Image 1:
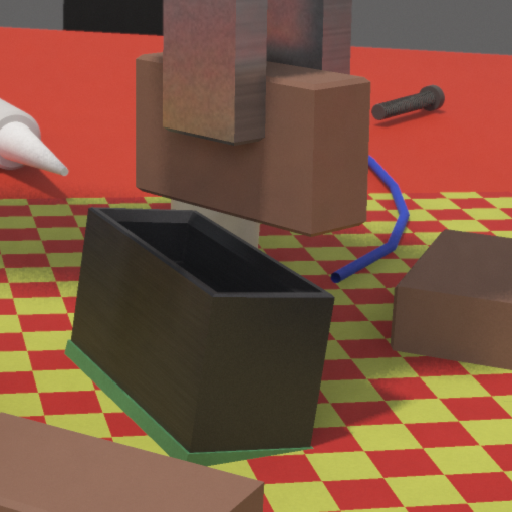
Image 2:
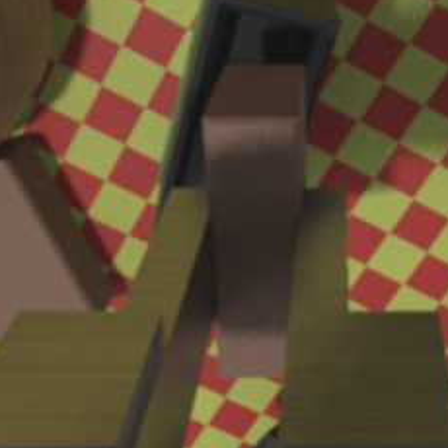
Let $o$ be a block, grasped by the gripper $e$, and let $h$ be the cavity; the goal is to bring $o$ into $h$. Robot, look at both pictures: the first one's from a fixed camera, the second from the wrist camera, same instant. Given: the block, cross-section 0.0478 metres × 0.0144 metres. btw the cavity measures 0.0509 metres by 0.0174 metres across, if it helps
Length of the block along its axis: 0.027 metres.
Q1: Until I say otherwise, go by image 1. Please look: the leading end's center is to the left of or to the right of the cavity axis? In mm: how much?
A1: right, 6.8 mm
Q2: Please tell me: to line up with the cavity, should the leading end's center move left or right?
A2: left
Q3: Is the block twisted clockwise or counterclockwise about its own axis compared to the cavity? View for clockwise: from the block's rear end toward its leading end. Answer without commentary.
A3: counterclockwise
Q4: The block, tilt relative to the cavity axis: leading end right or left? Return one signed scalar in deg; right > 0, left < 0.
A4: 8
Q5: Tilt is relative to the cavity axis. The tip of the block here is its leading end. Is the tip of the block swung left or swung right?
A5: It's swung right.
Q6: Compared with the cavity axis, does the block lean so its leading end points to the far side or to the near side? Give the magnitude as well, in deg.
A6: far side, 1°
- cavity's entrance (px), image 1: (203, 247)
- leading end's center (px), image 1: (246, 207)
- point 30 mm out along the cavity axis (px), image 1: (226, 93)
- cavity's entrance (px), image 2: (240, 143)
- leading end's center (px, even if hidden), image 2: (268, 184)
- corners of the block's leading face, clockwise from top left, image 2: (230, 68), (300, 68), (304, 288), (240, 288)
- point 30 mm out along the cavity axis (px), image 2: (240, 226)
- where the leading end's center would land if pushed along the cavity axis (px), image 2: (267, 161)
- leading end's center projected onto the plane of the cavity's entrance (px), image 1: (239, 252)
